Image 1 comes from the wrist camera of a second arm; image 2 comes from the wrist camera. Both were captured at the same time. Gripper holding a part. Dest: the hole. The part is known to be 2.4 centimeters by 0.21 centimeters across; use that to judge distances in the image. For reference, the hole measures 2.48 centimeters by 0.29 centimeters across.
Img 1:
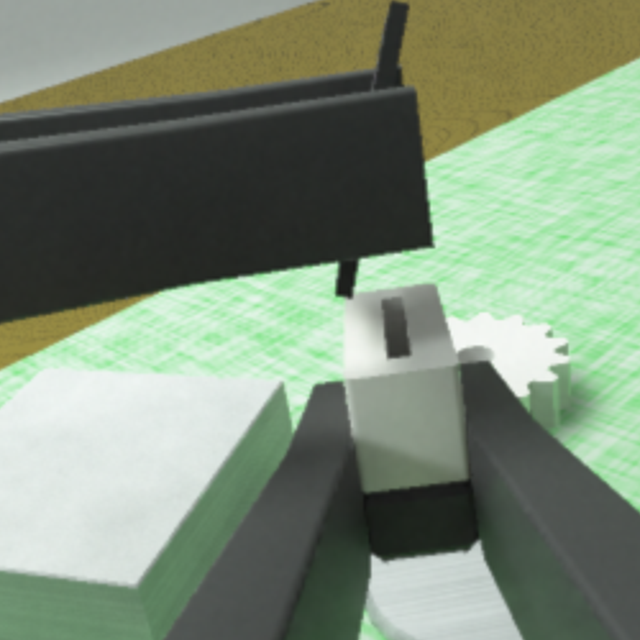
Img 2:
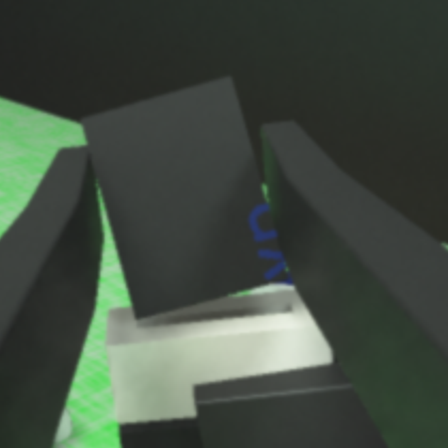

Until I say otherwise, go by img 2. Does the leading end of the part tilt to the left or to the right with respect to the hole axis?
right
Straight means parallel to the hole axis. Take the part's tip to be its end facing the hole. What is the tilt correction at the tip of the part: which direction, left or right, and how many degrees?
Left, 10°
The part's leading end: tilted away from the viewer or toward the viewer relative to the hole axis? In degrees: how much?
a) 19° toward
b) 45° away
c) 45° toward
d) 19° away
a
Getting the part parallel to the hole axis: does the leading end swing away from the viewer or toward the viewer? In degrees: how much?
away, 19°
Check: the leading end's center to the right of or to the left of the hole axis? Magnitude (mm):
0 mm
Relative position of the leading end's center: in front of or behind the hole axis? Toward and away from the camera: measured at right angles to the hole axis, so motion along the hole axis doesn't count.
in front
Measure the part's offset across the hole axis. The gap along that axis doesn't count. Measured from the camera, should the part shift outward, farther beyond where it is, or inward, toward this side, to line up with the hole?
Outward
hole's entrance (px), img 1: (395, 325)
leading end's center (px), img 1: (343, 286)
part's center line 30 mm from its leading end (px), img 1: (391, 35)
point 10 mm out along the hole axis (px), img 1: (384, 246)
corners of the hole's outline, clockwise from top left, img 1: (380, 299), (402, 296), (412, 356), (386, 359)
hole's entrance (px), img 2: (213, 315)
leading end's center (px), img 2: (211, 299)
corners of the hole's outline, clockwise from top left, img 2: (136, 319), (290, 303), (293, 312), (136, 328)
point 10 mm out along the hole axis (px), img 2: (207, 258)
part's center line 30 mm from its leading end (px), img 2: (158, 110)
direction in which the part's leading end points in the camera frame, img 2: [0.27, 0.96, -0.06]
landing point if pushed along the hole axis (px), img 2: (215, 333)
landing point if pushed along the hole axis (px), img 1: (350, 330)
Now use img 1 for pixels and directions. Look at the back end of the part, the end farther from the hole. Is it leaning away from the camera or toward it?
Away
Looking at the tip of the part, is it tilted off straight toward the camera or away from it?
Toward
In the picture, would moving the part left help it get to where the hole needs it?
No
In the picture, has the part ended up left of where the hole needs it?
Yes
